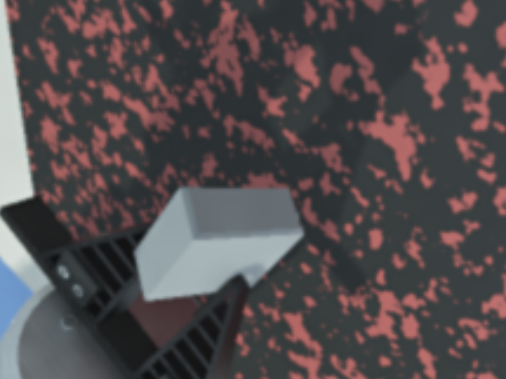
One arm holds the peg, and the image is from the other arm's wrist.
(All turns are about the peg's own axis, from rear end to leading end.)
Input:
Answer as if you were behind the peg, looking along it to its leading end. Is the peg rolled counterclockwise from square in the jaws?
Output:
Yes

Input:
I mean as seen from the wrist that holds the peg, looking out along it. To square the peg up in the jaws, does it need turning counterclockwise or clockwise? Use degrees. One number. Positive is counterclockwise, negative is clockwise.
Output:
-24
